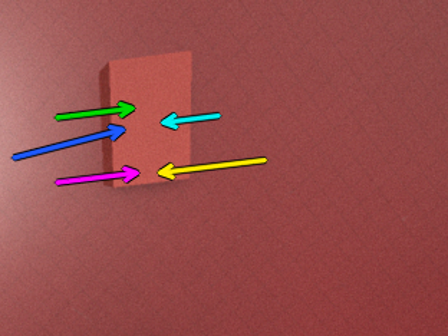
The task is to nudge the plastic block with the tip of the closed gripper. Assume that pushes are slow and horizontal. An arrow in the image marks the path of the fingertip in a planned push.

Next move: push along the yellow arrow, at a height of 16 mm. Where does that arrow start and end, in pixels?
From (264, 160) to (160, 172)

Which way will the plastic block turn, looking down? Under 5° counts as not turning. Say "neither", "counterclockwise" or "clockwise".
clockwise
